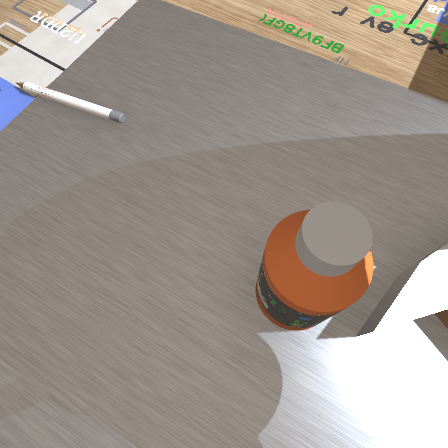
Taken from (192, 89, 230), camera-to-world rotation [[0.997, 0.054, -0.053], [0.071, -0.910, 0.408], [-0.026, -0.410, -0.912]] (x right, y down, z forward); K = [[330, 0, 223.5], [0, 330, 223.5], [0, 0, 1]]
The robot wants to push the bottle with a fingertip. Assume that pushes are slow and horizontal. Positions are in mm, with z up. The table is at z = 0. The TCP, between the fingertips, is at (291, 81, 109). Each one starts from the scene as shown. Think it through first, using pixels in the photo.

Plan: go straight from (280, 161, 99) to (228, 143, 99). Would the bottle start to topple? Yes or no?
Center of mass: (306, 273)
Path: (443, 208) to (325, 239)
The push is 99 mm up, and the edge of the base is 26 mm past the center of mass.
Tipping takes table friction over about 0.3, and most tables have more.
Answer: Yes

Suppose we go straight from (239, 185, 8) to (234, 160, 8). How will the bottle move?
Center of mass: (306, 273)
Path: (305, 231) to (299, 265)
The push is 8 mm up, and the edge of the base is 26 mm past the center of mass.
Tipping takes table friction over about 3.2, and most tables have less.
Answer: It slides along, and stays upright.
